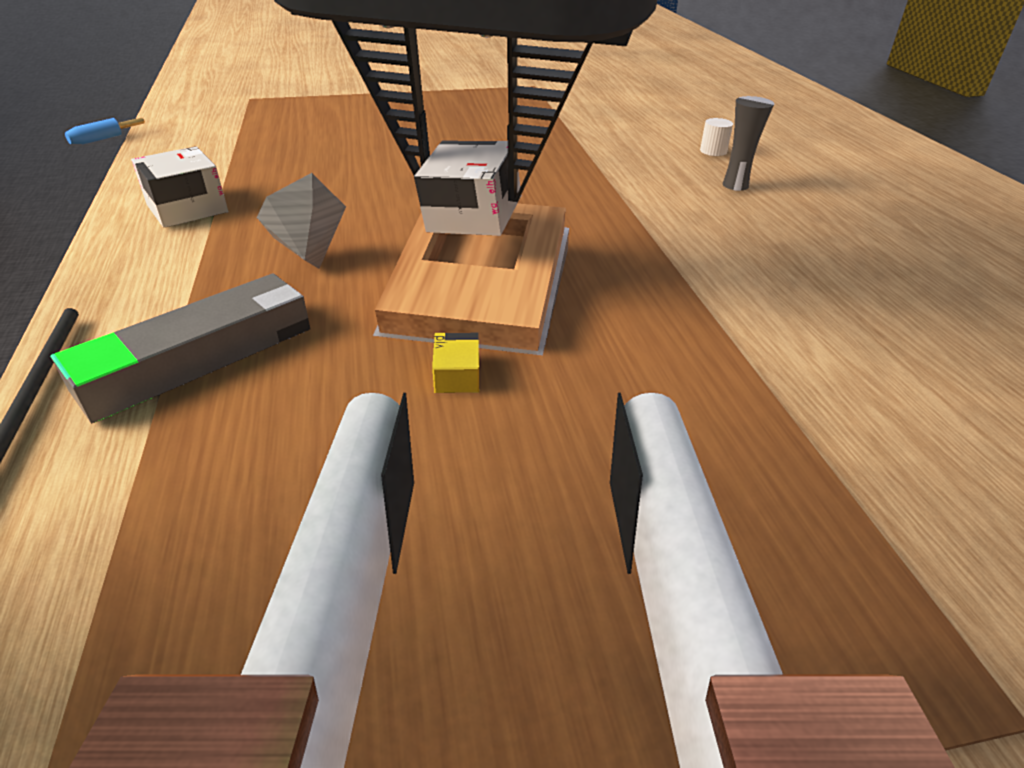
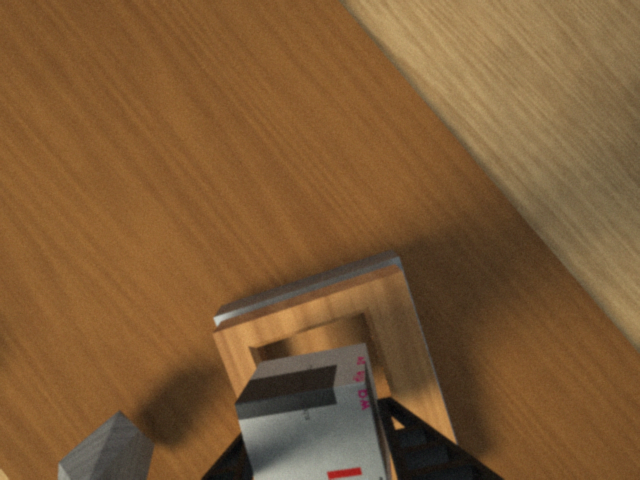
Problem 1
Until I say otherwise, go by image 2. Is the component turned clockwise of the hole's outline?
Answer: Yes.

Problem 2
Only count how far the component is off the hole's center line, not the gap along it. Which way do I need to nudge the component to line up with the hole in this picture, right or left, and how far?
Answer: Right, 1.4 mm

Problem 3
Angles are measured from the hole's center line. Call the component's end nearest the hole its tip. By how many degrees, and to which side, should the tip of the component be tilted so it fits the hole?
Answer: 7.0° to the left

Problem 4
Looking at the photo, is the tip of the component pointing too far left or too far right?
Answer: It's pointing too far right.
